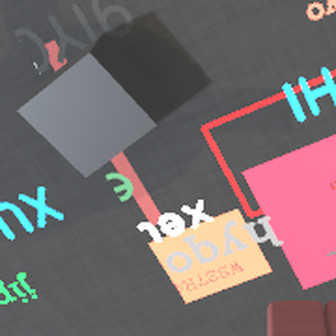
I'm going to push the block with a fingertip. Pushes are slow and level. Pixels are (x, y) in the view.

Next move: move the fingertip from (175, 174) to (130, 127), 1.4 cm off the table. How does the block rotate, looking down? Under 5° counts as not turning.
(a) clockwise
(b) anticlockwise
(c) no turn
b
